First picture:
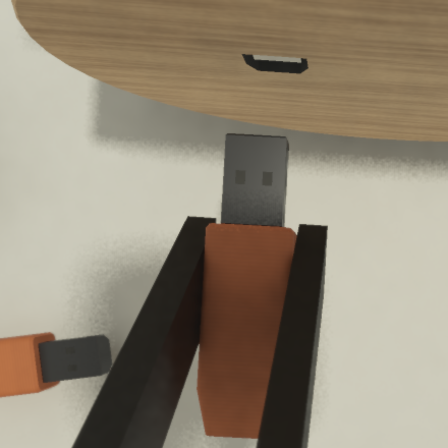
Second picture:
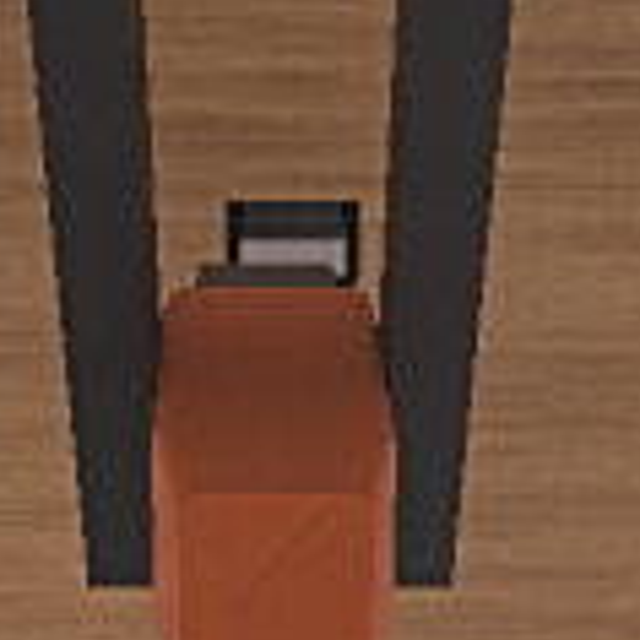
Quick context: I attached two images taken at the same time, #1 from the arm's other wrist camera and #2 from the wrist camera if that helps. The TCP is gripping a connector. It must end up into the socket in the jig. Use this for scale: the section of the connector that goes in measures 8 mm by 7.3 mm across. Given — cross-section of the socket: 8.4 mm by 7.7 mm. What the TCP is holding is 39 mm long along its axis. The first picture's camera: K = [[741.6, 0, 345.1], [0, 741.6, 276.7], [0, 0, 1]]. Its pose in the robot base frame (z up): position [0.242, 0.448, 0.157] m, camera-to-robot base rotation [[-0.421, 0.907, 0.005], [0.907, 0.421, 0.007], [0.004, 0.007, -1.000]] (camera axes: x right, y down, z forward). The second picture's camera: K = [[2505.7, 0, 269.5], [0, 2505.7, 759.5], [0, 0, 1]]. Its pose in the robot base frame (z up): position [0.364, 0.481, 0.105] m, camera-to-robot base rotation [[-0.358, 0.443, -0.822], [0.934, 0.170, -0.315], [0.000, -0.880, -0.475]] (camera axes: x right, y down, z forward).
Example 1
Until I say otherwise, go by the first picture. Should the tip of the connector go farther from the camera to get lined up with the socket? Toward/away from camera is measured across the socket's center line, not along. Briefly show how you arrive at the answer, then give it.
The first picture: tip at x=259, y=139, socket at x=276, y=64
The second picture: tip at x=265, y=323, socket at x=293, y=261
Let g be the gap along the axis, d the offset away from the first picture's camera, and s the offset to the right in the first picture
s ≈ -1.6 mm
In the first picture it looks 10.0 mm out along the axis: 0.97 g + 0.26 d = 10.0
In the second picture it looks 3.5 mm out along the axis: 0.29 g + 0.95 d + 0.14 s = 3.5
Solving: g = 10.1 mm, d = 0.8 mm
So: no
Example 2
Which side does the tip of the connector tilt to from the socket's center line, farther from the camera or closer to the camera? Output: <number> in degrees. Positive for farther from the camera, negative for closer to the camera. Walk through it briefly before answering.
If it were straight, the connector would be seen about 80° from end-on
It's seen about 80° from end-on
Its back end leans 80 - 80 = 0°
So: 0
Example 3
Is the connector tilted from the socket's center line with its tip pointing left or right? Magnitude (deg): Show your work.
Tip at x=259, y=139
30 mm back along its center line: x=246, y=361
If it were straight, that would be at x=244, y=360
The difference has a component of 2.5 px right
At about 7.45 px/mm, that's 2.5 / 7.45 = 0.3 mm
Its back end leans asin(0.3 / 30) = 1° that way, so its tip points left
So: 1° left
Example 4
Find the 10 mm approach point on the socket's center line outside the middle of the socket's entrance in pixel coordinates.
x=271, y=138
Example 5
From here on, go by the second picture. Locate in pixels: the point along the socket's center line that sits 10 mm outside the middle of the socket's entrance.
x=294, y=311
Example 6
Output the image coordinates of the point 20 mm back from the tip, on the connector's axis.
x=270, y=441
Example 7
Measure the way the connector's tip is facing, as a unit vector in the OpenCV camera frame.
[-0.01, -0.46, 0.89]
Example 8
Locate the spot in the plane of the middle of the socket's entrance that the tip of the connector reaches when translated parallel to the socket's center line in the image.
x=265, y=271
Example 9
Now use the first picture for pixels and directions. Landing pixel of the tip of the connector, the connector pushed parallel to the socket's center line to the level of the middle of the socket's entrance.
x=264, y=65
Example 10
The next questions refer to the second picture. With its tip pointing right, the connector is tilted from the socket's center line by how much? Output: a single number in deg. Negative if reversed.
-1
